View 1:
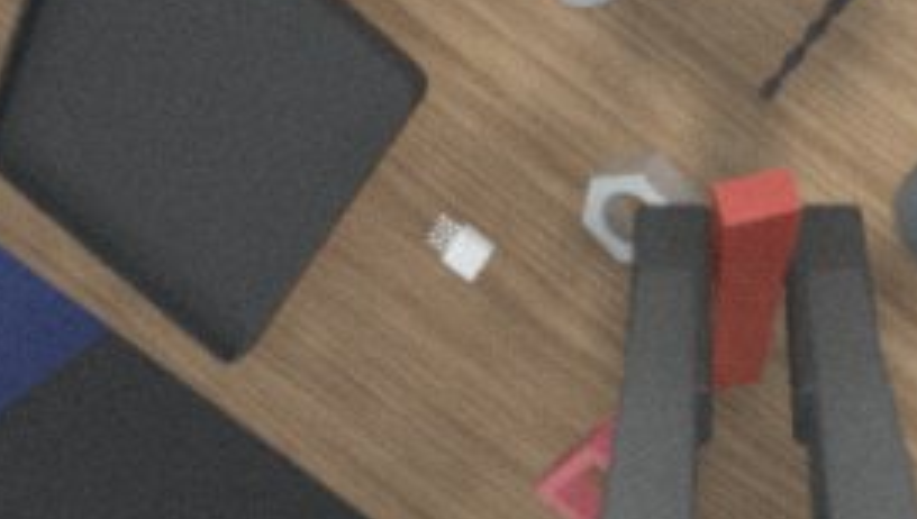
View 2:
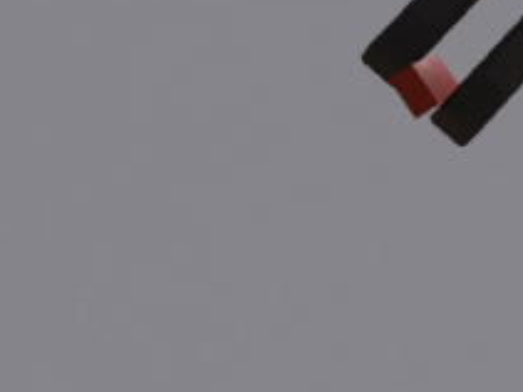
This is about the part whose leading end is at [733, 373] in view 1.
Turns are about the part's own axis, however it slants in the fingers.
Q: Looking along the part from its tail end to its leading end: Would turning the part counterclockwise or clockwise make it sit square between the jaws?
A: clockwise
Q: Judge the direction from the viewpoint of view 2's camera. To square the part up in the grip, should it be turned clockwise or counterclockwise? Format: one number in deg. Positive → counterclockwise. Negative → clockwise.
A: 14
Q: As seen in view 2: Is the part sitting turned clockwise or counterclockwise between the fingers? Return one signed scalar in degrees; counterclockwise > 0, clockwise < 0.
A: -14
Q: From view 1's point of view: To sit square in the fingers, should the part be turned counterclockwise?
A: no
